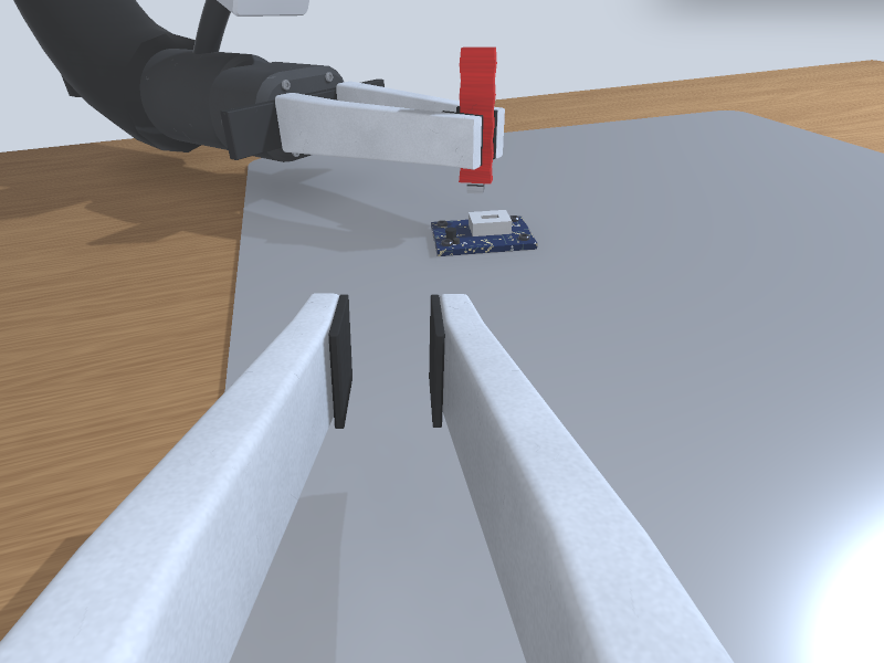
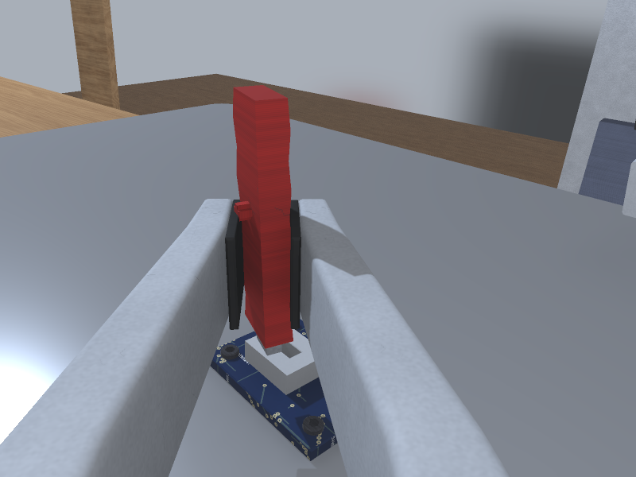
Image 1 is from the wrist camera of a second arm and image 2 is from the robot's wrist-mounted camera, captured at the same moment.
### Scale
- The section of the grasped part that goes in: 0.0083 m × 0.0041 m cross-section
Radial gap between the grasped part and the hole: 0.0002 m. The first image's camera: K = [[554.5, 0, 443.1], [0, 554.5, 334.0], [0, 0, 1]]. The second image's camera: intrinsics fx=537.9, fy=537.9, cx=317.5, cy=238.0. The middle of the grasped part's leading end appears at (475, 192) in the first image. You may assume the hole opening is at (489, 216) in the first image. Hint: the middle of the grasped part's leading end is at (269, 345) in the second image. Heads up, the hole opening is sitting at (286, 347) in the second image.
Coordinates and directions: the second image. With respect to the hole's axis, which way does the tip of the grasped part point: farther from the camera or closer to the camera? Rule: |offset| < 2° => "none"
none
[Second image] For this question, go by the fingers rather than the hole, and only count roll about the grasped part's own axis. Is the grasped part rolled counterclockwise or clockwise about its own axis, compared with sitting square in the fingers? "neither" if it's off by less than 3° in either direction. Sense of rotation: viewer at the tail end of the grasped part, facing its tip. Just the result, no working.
Counterclockwise
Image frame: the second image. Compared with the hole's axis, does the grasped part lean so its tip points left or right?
Right
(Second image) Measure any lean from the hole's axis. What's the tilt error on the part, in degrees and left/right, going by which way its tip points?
3° right
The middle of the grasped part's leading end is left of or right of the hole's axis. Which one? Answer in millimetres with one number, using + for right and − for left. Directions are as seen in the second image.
-5
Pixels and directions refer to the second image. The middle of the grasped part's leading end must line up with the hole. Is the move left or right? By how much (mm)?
Right, 5 mm
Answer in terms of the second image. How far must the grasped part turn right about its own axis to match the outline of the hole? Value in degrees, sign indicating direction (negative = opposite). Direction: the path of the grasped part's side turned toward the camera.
18
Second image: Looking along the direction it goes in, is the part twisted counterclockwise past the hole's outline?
No.
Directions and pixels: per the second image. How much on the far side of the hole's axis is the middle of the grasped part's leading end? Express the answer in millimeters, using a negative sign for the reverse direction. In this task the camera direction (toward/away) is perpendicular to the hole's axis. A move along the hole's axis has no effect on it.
-11
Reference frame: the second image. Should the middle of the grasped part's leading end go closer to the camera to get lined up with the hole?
No
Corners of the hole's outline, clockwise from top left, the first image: (480, 215), (497, 214), (499, 217), (481, 218)
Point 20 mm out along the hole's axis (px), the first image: (490, 177)
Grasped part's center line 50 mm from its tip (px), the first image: (477, 86)
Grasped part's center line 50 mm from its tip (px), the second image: (262, 165)
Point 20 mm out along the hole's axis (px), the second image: (288, 288)
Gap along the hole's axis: 9 mm
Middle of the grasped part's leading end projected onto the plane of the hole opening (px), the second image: (268, 372)
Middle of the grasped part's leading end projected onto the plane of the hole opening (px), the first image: (475, 209)
